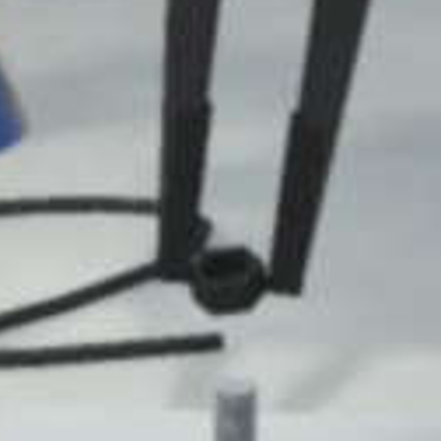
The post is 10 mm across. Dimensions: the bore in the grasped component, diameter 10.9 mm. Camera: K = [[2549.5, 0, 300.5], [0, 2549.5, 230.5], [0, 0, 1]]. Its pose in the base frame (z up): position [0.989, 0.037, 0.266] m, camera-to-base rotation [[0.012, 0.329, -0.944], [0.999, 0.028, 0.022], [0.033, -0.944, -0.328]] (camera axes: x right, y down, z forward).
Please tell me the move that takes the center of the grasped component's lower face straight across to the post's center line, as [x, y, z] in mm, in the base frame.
[37.4, 1.9, 0.0]
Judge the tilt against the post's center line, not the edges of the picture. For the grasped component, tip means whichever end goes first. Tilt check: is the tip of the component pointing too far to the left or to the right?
right
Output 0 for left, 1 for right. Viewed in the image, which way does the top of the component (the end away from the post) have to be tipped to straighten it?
1
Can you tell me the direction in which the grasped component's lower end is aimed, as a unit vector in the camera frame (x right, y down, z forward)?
[0.14, 0.82, 0.56]
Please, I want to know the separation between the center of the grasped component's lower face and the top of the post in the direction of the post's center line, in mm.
7.1 mm
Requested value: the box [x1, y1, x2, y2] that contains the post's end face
[214, 376, 257, 393]
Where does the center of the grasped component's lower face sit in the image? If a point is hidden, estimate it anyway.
(230,295)
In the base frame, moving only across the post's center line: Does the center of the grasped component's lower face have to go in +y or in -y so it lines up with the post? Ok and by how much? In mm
+y, 1.9 mm
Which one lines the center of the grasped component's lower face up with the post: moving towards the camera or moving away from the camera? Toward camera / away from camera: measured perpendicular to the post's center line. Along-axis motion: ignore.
towards
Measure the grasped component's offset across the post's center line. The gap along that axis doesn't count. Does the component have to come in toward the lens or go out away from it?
in
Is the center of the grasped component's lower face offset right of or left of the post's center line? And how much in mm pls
left, 1.8 mm
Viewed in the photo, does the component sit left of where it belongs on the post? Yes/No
Yes
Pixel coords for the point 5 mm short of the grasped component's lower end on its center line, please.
(227,278)
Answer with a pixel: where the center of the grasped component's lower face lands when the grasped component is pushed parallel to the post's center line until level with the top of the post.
(230,323)
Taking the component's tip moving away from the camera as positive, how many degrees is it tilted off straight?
15°
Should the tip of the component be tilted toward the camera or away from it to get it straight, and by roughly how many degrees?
Toward the camera, 15°
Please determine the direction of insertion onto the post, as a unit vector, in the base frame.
[0.00, 0.00, -1.00]
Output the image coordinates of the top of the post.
(236,384)
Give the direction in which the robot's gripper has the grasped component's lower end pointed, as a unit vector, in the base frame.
[-0.26, 0.17, -0.95]
